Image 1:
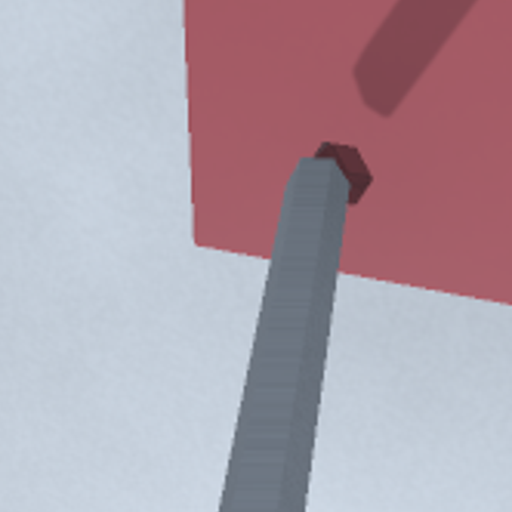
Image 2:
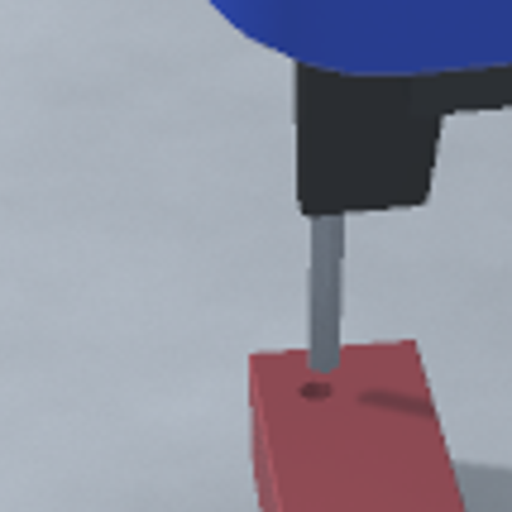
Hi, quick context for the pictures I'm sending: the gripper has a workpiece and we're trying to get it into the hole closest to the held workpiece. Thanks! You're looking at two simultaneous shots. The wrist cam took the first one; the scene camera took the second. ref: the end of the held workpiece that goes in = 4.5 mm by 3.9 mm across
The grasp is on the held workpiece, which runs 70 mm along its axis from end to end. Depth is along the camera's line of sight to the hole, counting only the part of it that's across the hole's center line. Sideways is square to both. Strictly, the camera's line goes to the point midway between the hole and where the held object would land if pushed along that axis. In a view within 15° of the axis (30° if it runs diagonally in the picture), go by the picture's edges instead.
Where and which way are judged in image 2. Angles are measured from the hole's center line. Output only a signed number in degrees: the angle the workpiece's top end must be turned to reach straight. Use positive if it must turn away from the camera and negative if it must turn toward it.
17

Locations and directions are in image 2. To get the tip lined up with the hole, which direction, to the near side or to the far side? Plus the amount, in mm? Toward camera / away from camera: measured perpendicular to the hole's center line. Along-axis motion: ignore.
0 mm

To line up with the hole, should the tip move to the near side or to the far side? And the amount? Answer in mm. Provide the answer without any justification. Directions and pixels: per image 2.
0 mm

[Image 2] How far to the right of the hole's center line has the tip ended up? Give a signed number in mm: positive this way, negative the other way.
1

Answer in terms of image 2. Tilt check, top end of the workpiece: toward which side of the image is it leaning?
Right

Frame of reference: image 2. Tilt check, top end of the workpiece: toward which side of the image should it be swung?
Left
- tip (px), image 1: (318, 182)
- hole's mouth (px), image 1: (339, 173)
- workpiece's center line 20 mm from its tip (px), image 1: (295, 313)
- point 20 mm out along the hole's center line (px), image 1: (232, 292)
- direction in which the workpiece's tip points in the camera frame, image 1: [0.01, -0.59, 0.80]
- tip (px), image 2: (323, 363)
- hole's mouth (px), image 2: (316, 390)
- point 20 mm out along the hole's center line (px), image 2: (312, 259)
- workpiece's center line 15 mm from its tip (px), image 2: (325, 283)
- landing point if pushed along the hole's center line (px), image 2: (323, 389)
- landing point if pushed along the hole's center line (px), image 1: (338, 160)
